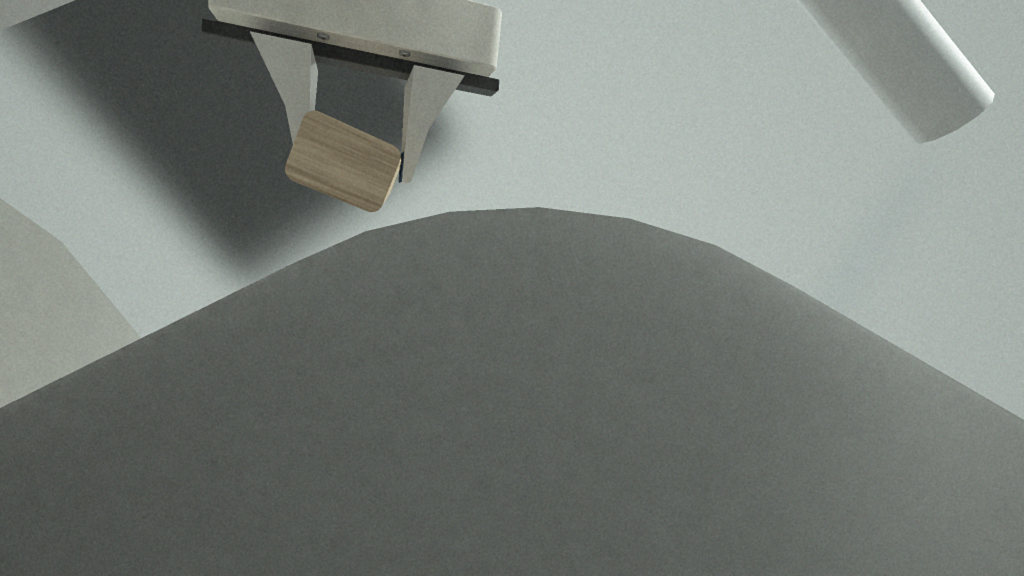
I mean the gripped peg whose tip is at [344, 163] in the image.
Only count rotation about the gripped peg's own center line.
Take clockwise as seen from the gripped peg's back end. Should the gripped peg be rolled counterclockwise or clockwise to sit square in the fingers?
Clockwise
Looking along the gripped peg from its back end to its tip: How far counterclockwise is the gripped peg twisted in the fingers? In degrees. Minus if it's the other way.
17
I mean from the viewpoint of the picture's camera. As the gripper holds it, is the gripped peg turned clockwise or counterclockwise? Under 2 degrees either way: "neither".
Clockwise
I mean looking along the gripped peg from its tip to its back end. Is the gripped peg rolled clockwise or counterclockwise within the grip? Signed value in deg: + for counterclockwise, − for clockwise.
-17
